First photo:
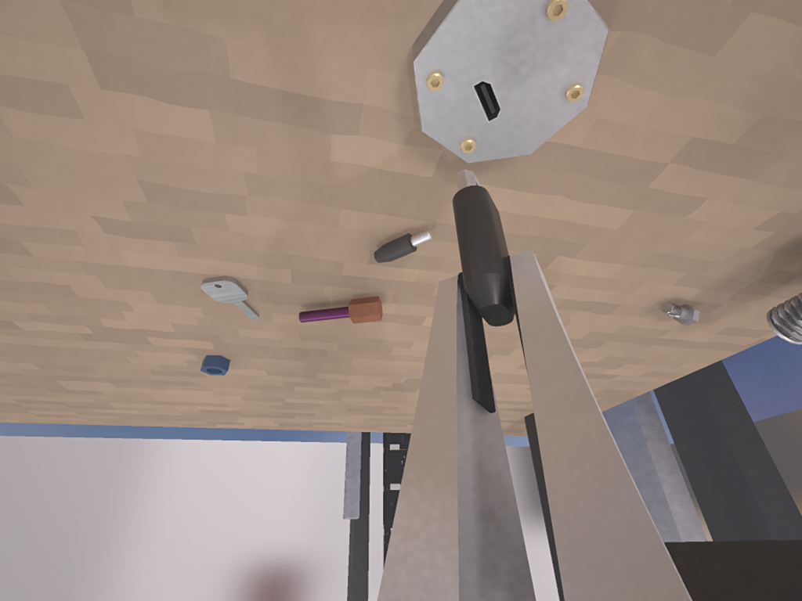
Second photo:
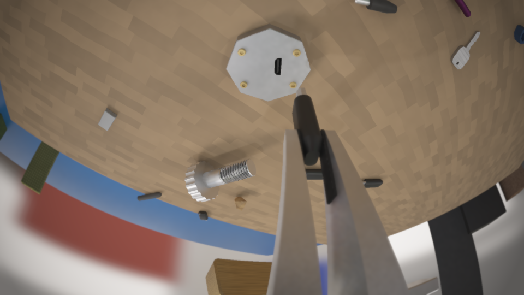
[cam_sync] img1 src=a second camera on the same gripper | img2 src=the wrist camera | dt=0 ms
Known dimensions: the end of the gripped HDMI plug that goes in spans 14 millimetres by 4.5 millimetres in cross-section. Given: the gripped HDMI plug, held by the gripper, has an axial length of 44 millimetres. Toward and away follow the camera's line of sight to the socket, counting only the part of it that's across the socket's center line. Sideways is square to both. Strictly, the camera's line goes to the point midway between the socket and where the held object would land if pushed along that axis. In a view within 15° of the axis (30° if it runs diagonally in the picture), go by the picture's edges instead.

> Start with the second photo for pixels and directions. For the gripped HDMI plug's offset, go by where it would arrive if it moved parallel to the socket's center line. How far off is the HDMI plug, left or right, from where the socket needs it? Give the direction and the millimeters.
10.1 mm right
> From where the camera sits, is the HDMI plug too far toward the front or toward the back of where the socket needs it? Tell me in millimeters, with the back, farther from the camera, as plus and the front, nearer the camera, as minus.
+2.8 mm
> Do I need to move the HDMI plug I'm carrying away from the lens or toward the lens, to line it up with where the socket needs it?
I need to move it toward the lens.
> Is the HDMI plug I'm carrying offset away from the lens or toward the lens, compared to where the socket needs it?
It's offset away from the lens.
